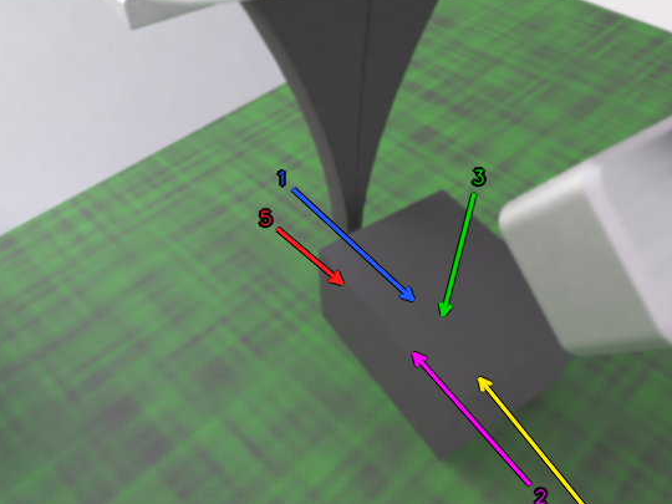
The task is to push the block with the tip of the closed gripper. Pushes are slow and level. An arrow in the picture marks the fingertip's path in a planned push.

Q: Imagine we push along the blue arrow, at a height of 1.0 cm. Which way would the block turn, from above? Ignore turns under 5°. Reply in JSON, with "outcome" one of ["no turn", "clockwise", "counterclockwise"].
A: {"outcome": "no turn"}
